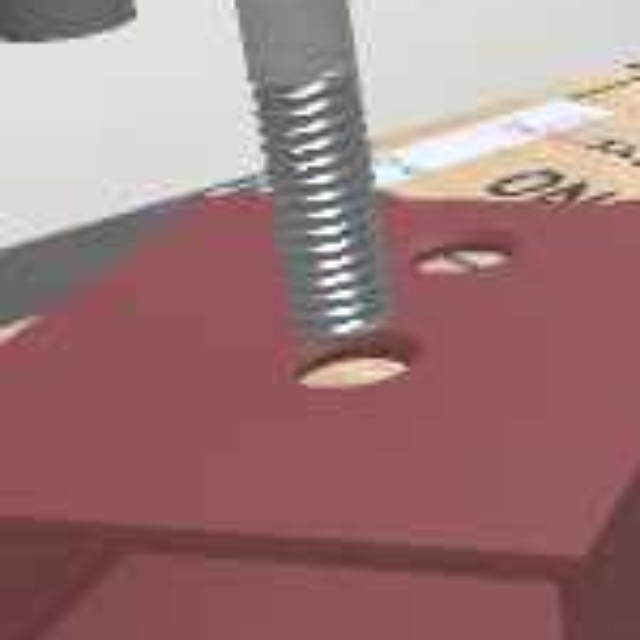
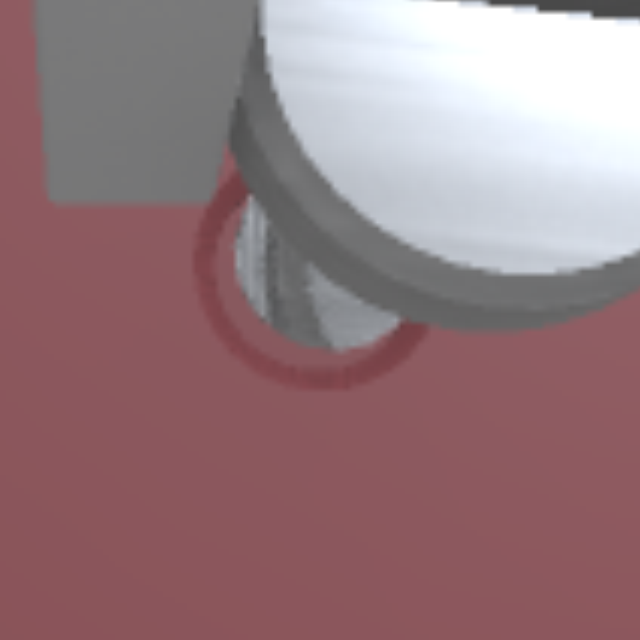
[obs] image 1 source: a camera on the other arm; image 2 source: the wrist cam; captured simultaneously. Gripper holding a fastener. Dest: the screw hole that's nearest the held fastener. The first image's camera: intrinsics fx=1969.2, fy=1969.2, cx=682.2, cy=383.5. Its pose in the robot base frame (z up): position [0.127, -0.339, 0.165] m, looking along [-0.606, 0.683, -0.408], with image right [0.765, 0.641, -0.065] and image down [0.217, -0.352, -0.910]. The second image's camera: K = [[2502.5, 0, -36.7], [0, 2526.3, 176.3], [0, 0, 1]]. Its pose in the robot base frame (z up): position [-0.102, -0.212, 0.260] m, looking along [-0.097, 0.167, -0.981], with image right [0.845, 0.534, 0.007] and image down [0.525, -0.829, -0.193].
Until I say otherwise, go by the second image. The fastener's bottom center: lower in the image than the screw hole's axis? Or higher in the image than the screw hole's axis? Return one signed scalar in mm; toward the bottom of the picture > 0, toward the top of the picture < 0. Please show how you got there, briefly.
Bottom at [326, 256], screw hole at [319, 265]
Gap along the axis ≈ 6.0 mm
Pushed straight in, it lands at [316, 267]
Its miss has a component of 2.4 px toward the bottom of the picture
Scale that way ≈ 11.73 px/mm
Offset = 2.4 / 11.73 = 0.2 mm
So: 0.2
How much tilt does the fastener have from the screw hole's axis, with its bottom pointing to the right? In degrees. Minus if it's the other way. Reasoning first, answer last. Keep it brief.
Bottom at [326, 256]
50 mm back along its center line: [432, 126]
If it were straight, that would be at [444, 126]
The difference has a component of 12.7 px to the left
At about 15.82 px/mm, that's 12.7 / 15.82 = 0.8 mm
Its rear end leans asin(0.8 / 50) = 1° that way, so its bottom points to the right
So: 1
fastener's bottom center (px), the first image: [344, 322]
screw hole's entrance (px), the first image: [351, 357]
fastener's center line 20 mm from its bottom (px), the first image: [323, 195]
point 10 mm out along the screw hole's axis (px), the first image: [342, 296]
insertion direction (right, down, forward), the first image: [0.06, 0.91, 0.41]
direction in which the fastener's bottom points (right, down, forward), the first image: [0.08, 0.91, 0.41]
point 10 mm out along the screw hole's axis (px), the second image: [337, 245]
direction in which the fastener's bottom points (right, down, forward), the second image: [0.01, 0.19, 0.98]
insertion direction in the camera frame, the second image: [-0.01, 0.19, 0.98]
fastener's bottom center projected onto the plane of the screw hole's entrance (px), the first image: [349, 358]
